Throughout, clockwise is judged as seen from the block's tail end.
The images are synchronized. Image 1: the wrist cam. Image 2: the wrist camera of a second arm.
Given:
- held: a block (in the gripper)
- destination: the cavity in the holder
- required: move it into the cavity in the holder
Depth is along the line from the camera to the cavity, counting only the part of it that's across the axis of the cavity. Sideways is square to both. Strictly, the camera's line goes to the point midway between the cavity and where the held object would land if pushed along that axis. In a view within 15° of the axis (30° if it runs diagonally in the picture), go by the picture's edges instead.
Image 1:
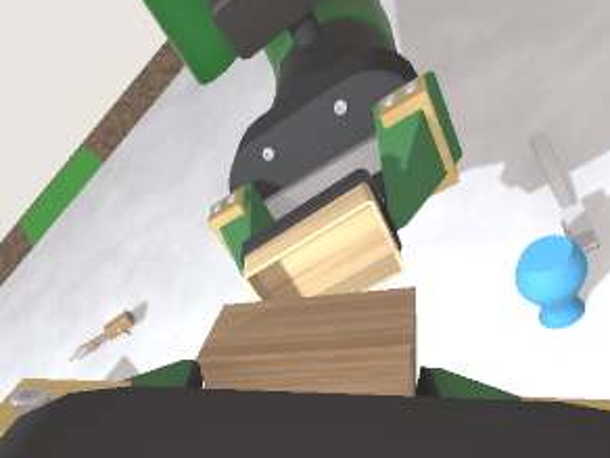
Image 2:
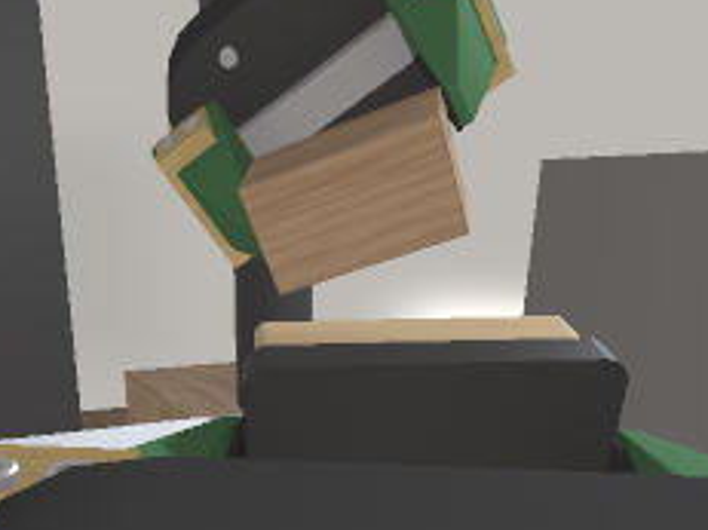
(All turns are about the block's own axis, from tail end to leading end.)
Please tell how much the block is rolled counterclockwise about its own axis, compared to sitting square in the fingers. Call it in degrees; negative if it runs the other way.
12
